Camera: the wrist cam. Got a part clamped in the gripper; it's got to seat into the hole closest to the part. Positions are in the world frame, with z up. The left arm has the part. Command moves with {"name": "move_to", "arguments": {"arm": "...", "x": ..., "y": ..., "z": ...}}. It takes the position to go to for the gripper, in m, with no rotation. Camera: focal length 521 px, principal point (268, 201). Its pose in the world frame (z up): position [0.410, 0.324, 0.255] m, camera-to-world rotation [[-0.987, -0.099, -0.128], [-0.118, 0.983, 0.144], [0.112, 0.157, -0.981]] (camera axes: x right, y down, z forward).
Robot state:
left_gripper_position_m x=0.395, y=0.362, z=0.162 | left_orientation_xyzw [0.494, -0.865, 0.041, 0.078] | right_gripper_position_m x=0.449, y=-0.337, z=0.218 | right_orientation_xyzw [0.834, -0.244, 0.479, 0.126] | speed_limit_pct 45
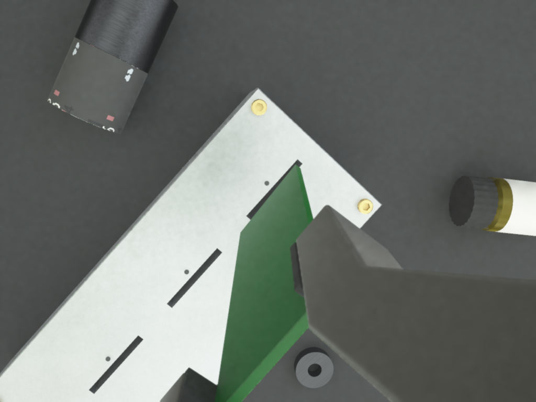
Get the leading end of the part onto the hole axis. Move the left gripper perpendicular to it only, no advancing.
{"name": "move_to", "arguments": {"arm": "left", "x": 0.389, "y": 0.363, "z": 0.162}}
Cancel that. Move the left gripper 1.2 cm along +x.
{"name": "move_to", "arguments": {"arm": "left", "x": 0.407, "y": 0.362, "z": 0.162}}
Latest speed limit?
45%
